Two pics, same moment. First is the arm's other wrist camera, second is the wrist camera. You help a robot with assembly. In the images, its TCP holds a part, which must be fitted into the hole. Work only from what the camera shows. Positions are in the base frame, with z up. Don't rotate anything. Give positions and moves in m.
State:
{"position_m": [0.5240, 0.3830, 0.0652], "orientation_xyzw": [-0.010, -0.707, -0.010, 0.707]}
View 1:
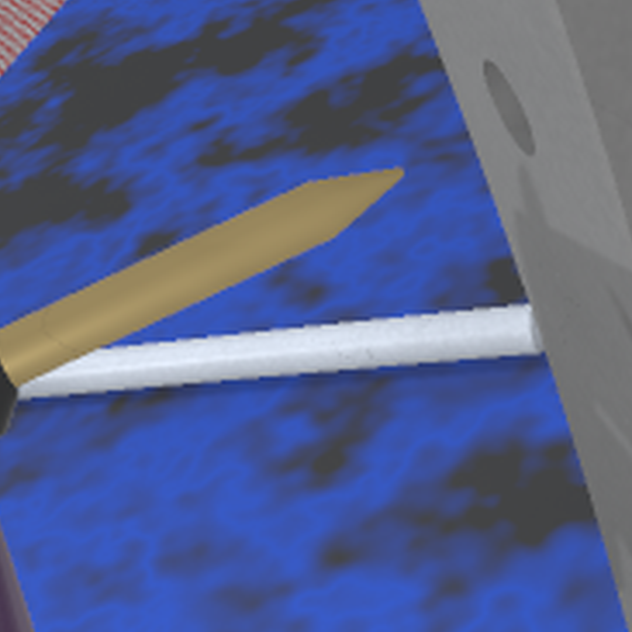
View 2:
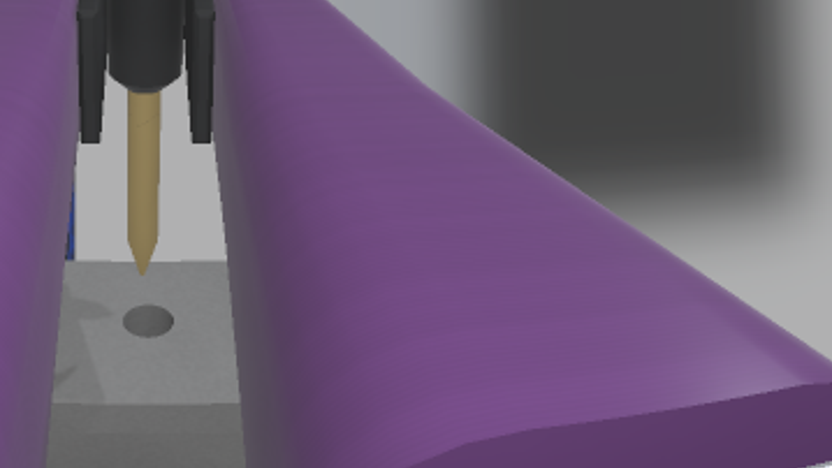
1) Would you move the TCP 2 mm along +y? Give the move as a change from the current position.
[0.0000, 0.0020, 0.0000]
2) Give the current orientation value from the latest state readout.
[-0.010, -0.707, -0.010, 0.707]
